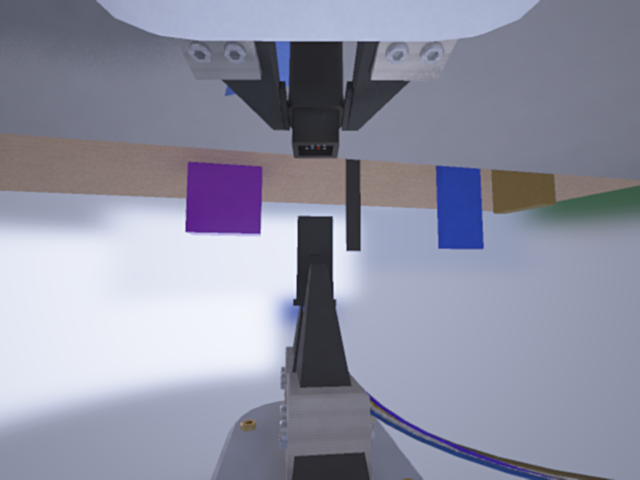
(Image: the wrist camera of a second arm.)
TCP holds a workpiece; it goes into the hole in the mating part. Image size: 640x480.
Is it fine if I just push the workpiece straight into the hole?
Yes. It's lined up and straight, so slide it straight in.
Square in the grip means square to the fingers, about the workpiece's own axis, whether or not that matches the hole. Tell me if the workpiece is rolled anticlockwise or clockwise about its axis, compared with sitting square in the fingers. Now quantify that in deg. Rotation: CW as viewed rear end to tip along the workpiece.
Anticlockwise, 6.5 degrees
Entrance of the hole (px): (315, 150)
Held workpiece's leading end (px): (315, 218)
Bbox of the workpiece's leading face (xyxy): [297, 215, 333, 220]
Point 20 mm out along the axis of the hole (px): (315, 208)
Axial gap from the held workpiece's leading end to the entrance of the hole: 23.3 mm
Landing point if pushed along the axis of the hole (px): (315, 150)
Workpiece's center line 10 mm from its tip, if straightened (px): (315, 249)
